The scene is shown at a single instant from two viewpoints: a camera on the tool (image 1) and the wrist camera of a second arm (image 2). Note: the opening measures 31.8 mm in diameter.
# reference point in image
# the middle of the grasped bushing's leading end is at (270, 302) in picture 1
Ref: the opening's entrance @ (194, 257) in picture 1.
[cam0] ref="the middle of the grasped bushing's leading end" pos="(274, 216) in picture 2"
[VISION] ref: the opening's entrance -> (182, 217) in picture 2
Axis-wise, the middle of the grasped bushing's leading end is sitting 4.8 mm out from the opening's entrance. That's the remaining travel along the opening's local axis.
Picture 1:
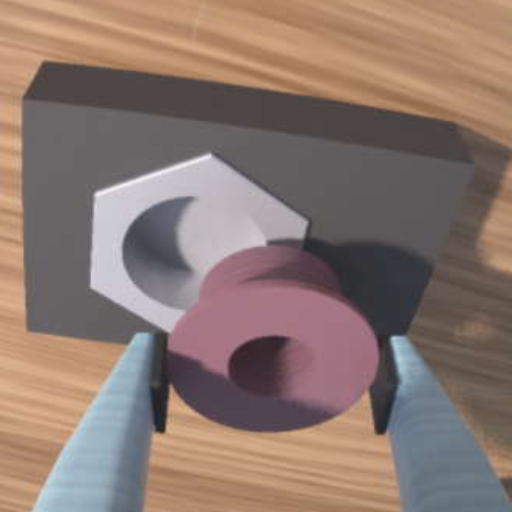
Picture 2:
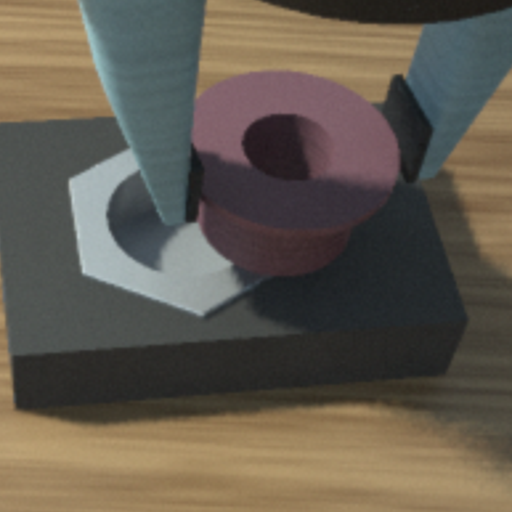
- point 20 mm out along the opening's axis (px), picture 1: (189, 322)
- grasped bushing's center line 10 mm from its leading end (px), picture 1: (271, 334)
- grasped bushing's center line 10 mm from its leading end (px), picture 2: (281, 181)
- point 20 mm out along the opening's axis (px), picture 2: (191, 145)
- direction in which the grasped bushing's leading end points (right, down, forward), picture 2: [-0.05, 0.53, 0.85]
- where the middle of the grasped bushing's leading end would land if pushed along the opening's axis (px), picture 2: (270, 232)
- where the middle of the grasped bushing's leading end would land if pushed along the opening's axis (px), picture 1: (269, 287)

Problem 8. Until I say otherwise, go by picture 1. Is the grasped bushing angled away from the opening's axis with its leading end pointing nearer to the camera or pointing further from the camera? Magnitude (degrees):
0 deg

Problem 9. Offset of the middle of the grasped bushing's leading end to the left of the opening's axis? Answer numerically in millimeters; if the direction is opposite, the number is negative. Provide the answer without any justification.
-16.5

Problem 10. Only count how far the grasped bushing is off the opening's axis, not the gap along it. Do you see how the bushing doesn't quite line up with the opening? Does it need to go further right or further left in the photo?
It needs to go further left.

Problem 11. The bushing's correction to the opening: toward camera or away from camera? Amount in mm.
Toward camera, 8.3 mm.

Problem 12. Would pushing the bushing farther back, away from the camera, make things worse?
Yes
